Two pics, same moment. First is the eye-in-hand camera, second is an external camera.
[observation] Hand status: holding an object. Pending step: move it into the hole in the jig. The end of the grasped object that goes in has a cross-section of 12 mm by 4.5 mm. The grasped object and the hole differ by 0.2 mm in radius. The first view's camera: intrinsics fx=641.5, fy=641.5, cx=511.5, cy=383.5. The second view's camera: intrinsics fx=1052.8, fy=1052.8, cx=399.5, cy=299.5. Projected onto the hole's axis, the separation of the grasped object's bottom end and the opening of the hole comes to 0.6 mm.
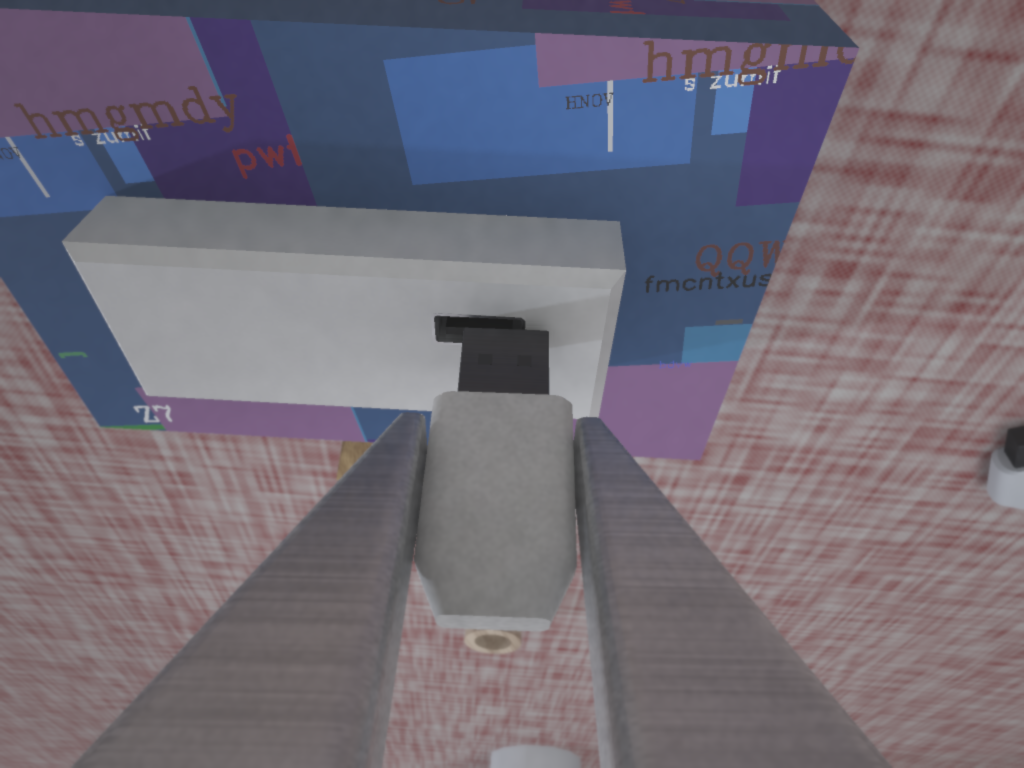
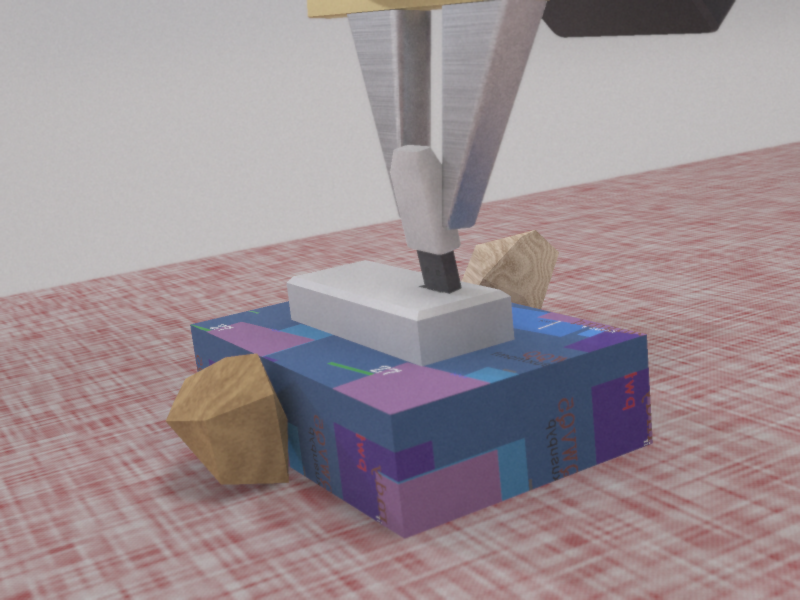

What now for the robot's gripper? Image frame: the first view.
Swing the object's rear end 9° toward the viewer, pivoting on its tip. Move the object 4.1 mm to the left. Then guide it straight in.

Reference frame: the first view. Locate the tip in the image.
x=506, y=338

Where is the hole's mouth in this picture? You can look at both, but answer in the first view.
x=478, y=330

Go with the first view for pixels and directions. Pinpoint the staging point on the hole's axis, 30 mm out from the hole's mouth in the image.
x=455, y=509

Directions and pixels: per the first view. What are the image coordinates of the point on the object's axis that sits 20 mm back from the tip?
x=500, y=461

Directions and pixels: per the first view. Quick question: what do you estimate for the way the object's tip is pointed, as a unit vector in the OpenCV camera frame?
[0.03, -0.81, 0.58]

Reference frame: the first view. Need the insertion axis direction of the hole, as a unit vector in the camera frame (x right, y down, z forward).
[0.05, -0.71, 0.70]

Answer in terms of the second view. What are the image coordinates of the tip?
x=443, y=288

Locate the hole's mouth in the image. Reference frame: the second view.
x=437, y=287

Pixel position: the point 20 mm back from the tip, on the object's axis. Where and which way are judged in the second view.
x=427, y=219

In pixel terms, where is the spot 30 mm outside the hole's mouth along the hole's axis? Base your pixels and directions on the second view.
x=426, y=180

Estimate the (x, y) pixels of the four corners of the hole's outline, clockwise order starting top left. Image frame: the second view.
x=417, y=286, x=432, y=283, x=457, y=288, x=442, y=292

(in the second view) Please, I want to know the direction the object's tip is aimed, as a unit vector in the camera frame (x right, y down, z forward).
[0.22, 0.92, 0.32]

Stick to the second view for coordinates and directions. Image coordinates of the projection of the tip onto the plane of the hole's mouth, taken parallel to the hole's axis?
x=443, y=290

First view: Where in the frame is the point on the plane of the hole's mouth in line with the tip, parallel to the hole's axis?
x=506, y=335
